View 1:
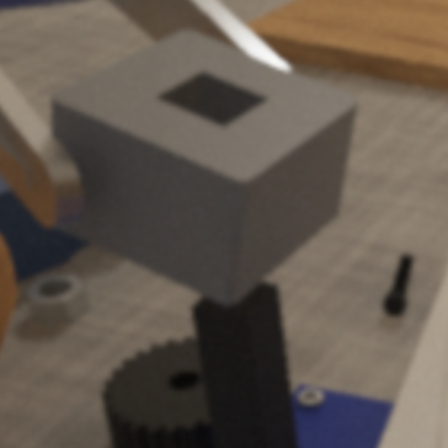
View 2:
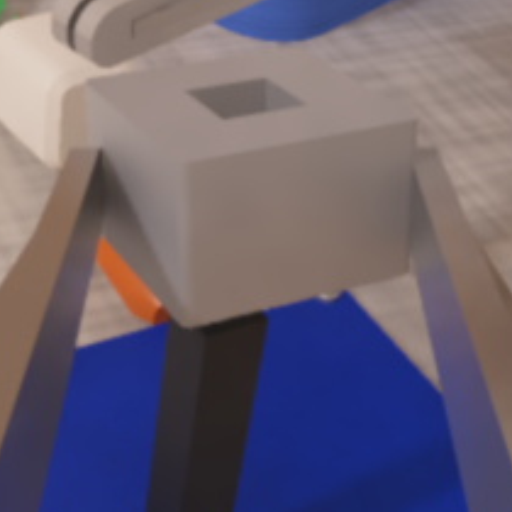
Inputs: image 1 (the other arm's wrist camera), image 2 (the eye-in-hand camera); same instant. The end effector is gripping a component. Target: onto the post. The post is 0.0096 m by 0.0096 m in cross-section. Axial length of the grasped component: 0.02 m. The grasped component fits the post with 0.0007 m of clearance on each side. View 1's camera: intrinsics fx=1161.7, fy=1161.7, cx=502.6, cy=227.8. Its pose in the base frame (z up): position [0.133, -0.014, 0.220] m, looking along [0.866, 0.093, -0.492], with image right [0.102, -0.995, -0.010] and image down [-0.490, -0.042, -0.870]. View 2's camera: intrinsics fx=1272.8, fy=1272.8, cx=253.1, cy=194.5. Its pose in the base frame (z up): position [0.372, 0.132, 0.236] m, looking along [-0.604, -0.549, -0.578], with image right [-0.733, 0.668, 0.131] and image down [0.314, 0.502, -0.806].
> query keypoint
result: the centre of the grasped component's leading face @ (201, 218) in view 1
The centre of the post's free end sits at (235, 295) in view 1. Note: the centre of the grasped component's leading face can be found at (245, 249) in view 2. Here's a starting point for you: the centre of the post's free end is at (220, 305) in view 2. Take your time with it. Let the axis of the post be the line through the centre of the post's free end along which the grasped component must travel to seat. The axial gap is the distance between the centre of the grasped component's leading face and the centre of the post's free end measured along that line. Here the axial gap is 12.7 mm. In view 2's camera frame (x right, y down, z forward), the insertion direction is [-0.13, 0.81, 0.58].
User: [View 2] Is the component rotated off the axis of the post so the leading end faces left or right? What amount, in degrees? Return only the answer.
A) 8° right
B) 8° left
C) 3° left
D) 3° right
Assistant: A
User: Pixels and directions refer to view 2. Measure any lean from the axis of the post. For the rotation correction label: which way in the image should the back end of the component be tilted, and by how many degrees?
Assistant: Right, 8°
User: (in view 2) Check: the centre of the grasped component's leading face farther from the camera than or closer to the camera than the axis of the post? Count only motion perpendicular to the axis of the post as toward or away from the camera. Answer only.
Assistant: closer
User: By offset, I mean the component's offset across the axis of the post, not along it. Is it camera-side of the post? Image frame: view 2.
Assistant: Yes.
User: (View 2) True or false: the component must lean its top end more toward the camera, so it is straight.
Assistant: True
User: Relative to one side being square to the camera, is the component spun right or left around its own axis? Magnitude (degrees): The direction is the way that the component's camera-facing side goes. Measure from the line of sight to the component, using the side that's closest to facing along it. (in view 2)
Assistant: right, 26°
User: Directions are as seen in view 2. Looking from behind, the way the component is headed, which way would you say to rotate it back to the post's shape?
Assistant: Counterclockwise.
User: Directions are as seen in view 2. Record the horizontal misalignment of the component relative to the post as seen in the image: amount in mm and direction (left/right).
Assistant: 2.2 mm right
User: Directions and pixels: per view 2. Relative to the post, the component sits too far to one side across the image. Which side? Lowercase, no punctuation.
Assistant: right
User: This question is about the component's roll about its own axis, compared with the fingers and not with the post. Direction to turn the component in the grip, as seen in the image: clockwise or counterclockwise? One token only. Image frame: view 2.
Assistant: clockwise
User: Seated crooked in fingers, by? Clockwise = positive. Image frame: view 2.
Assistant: -26°
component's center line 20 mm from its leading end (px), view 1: (213, 99)
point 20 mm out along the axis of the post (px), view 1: (218, 177)
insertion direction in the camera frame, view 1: [0.01, 0.87, 0.49]
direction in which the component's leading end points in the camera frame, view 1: [-0.22, 0.82, 0.53]
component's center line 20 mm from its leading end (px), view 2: (245, 99)
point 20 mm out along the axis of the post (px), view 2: (238, 184)
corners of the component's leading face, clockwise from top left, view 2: (89, 225), (295, 183), (414, 274), (183, 331)
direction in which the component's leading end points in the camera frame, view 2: [0.00, 0.91, 0.41]
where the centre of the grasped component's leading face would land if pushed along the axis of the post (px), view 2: (233, 324)
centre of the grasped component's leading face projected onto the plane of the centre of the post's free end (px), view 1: (212, 290)
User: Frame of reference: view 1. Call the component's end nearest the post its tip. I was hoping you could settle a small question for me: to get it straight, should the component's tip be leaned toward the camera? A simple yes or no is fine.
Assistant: Yes
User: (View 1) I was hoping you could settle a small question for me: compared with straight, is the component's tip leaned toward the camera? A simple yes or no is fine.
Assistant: No
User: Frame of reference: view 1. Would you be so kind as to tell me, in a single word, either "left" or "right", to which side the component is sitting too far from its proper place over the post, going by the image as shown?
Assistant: left
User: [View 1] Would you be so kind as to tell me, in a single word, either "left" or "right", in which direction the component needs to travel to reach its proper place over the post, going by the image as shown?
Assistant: right
